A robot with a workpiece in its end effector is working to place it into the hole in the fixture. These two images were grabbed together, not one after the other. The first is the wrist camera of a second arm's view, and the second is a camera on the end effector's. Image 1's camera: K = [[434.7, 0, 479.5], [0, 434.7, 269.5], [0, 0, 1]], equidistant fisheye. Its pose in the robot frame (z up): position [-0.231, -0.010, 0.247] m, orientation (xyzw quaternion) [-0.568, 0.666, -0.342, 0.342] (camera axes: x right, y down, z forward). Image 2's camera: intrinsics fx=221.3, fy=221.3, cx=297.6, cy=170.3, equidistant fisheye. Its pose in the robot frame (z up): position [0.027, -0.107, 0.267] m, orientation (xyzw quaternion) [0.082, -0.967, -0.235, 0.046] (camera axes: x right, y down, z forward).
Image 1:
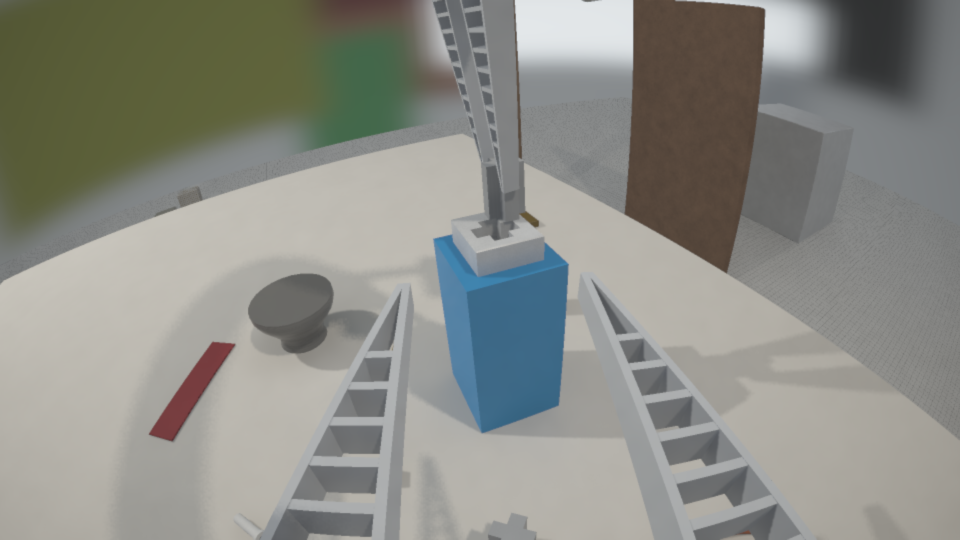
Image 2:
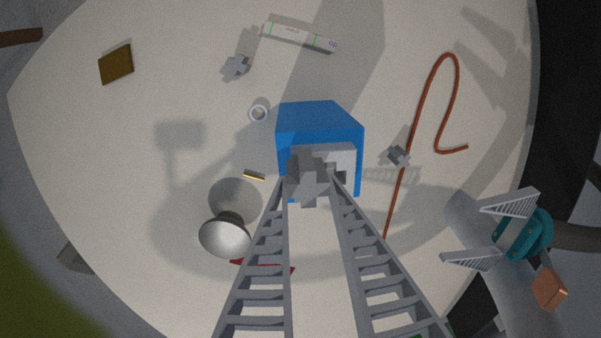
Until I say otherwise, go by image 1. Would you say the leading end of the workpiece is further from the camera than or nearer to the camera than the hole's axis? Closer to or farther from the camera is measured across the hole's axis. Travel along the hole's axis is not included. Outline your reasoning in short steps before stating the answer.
Image 1: leading end at [504, 213], hole at [495, 228]
Image 2: leading end at [304, 164], hole at [328, 179]
Let g be the gap along the axis, d the offset away from image 1's camera, and s the offset to the right in image 1
s ≈ 6.2 mm
In image 1 it looks 9.1 mm out along the axis: 0.89 g + 0.45 d - 0.01 s = 9.1
In image 2 it looks -14.4 mm out along the axis: 0.52 g - 0.53 d - 0.67 s = -14.4
Solving: g = 0.3 mm, d = 19.7 mm
=> Further
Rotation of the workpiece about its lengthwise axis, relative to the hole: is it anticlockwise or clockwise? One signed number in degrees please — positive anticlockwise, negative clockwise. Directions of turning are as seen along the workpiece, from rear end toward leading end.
-1
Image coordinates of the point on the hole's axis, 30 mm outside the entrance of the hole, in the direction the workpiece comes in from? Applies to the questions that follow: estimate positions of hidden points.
[492, 179]
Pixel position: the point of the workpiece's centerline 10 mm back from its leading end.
[504, 198]
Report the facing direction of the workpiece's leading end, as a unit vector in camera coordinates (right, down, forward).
[0.07, 0.85, 0.53]
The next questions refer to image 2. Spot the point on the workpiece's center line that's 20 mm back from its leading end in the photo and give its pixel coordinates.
[306, 179]
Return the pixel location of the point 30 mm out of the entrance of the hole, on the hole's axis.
[336, 204]
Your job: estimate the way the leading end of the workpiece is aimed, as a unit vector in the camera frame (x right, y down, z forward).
[-0.04, -0.46, 0.89]
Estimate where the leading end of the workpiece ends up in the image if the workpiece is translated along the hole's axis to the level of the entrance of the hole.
[304, 163]
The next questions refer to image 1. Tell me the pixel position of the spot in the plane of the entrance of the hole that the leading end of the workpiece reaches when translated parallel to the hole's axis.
[505, 213]
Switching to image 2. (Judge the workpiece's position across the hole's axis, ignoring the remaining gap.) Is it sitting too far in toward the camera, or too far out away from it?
Too far in toward the camera
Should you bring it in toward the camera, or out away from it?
Out away from it
